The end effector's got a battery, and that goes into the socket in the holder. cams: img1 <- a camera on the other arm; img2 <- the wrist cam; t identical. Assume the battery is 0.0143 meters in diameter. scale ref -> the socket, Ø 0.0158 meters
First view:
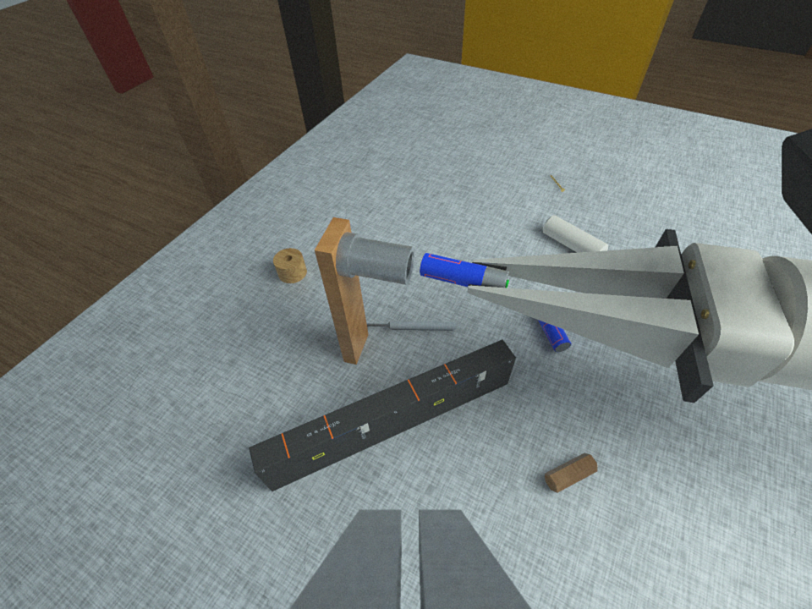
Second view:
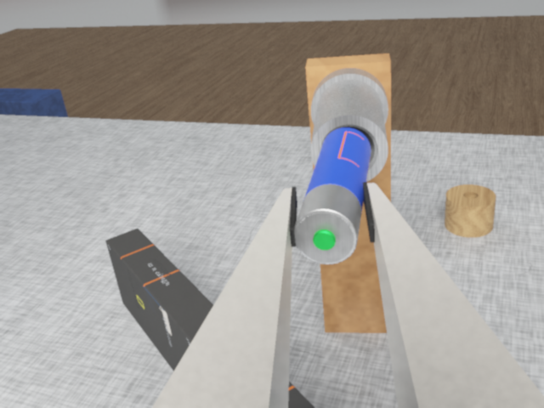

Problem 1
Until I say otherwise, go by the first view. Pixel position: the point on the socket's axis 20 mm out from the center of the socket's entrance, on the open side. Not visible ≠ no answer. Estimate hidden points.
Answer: (442, 271)

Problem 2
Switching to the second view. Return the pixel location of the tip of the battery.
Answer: (346, 150)

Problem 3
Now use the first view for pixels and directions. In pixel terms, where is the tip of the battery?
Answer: (423, 264)

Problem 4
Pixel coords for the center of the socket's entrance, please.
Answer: (410, 265)

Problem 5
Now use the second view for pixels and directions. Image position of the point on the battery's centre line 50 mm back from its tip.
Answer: (324, 238)

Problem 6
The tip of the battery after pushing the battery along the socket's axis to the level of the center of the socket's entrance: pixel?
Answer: (346, 139)

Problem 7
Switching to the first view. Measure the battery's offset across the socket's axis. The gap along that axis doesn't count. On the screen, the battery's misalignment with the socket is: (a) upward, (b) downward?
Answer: (a) upward

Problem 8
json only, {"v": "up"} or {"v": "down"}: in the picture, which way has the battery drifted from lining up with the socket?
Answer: {"v": "up"}

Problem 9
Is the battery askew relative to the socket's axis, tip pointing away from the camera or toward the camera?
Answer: Away

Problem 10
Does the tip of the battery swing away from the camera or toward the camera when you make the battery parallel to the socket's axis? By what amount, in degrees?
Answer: Toward, 4°

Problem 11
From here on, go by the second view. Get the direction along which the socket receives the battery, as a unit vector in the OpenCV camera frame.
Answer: [0.12, -0.49, 0.87]

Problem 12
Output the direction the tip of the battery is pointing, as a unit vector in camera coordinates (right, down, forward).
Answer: [0.21, -0.47, 0.86]

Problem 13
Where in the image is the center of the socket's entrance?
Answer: (349, 151)

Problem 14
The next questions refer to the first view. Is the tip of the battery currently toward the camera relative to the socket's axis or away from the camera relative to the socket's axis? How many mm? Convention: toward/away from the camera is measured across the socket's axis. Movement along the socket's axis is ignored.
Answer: Toward, 3 mm

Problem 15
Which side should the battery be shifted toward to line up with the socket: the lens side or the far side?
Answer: the far side

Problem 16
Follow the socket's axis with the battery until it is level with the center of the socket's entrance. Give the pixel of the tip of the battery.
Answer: (409, 261)

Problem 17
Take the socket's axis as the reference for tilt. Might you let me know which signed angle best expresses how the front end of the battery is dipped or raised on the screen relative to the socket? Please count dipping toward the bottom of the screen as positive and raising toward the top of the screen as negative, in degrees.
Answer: -3°

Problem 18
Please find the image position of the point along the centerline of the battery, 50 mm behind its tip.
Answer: (506, 283)

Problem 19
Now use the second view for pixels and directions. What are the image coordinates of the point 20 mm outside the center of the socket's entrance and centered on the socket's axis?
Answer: (348, 180)

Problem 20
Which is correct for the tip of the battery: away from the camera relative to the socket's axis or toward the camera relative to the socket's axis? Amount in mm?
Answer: Toward, 4 mm

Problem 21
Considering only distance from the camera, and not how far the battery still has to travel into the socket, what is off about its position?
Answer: It is too close to the camera
